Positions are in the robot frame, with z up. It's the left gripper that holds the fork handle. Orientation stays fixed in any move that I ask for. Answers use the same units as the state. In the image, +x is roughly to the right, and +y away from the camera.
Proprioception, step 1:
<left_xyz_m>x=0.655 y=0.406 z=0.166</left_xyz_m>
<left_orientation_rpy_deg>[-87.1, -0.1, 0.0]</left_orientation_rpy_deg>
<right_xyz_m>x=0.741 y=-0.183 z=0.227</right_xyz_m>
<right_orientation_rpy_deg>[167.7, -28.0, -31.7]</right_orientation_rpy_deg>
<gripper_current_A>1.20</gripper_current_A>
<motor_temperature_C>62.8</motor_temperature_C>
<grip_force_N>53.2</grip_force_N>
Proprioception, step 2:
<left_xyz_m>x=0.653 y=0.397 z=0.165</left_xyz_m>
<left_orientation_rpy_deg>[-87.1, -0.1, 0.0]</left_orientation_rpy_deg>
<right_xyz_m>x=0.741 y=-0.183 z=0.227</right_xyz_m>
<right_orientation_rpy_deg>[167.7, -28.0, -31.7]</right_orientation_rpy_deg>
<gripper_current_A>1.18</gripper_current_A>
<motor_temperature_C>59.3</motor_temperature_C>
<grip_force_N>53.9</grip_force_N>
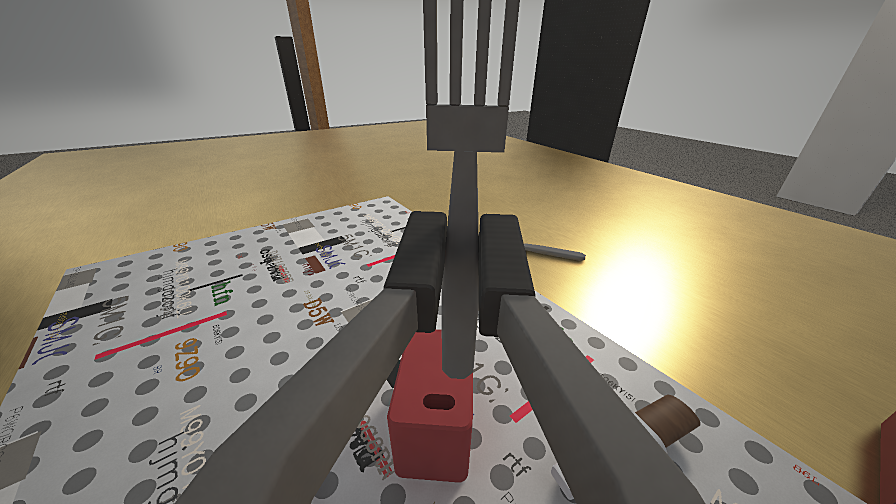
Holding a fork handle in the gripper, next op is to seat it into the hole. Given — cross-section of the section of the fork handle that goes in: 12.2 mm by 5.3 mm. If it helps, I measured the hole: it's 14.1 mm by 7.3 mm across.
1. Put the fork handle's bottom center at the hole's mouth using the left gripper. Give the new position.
x=0.645 y=0.400 z=0.144

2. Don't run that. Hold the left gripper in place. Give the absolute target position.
x=0.653 y=0.397 z=0.165
